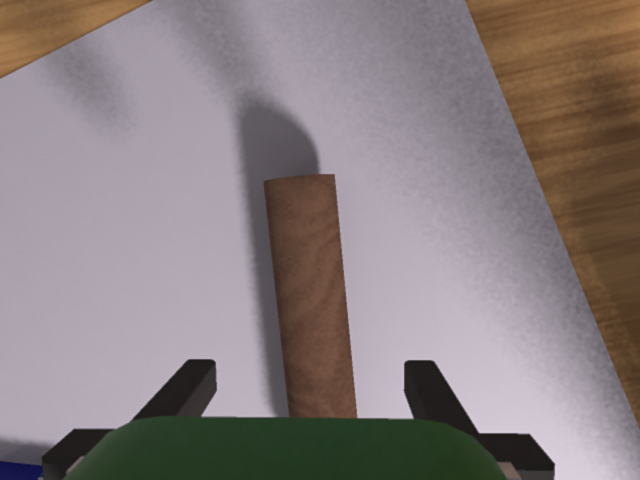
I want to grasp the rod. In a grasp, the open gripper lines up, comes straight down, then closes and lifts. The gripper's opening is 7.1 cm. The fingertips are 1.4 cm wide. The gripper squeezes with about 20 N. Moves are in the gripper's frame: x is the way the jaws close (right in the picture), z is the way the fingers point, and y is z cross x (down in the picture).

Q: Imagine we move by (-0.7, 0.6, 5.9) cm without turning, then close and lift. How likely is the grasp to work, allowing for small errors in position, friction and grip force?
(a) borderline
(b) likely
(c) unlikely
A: c

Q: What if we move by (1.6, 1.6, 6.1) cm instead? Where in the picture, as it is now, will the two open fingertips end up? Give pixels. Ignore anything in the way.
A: (281, 354) and (414, 354)
